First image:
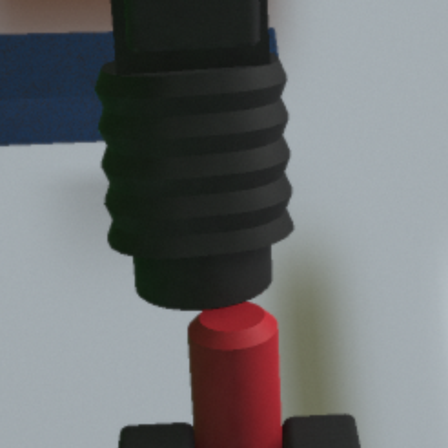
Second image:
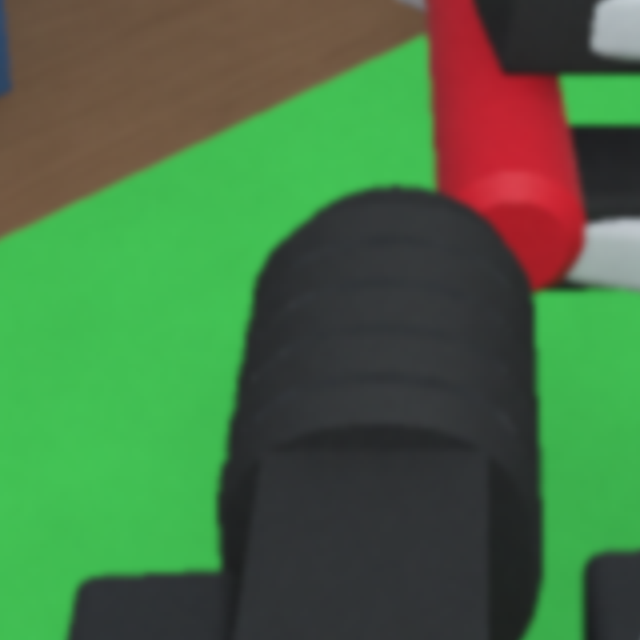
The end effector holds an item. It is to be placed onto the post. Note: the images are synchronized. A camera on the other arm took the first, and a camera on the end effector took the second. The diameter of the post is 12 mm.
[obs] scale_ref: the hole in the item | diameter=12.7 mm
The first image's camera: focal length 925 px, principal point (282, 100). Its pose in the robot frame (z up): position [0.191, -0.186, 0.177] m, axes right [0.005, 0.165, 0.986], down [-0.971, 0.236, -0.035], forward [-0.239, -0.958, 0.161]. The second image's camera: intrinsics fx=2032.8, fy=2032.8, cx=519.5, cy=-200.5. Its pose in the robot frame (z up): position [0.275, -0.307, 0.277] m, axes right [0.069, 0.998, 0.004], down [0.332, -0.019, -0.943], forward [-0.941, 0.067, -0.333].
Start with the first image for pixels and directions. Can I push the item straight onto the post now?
No. Swing the item's rear end 3.1 deg closer to the camera, pivoting on its leading end. Shift the item 3.5 mm right and 9.0 mm closer to the camera. Then guide it straight on.

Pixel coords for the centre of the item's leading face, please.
(204, 283)

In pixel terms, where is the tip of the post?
(232, 315)

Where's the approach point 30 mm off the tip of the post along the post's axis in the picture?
(220, 94)

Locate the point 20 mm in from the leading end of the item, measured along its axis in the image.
(195, 145)

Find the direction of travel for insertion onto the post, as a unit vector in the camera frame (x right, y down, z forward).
[0.03, 0.97, 0.24]

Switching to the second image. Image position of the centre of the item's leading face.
(398, 286)

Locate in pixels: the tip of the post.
(513, 247)

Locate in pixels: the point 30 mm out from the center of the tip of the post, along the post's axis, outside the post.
(543, 506)

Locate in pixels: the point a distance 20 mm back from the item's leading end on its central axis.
(387, 454)

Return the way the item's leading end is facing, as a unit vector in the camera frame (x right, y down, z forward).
[-0.01, -0.37, 0.93]

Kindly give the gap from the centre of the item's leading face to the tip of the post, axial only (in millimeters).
0.7

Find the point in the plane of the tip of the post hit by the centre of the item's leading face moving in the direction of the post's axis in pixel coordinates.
(398, 281)

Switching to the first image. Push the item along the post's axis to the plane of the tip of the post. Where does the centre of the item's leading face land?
(204, 287)
